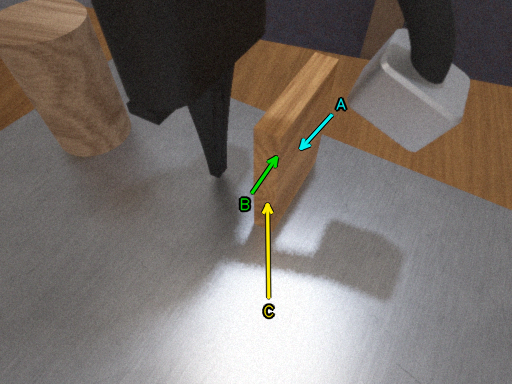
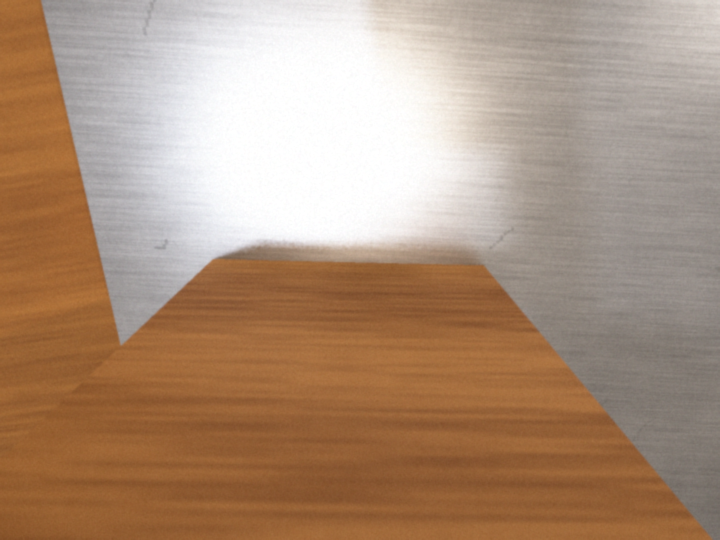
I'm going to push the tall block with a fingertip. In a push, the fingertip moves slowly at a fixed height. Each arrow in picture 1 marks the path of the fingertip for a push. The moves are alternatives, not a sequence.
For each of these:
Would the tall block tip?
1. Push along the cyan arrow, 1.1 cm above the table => No
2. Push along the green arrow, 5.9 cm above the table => No
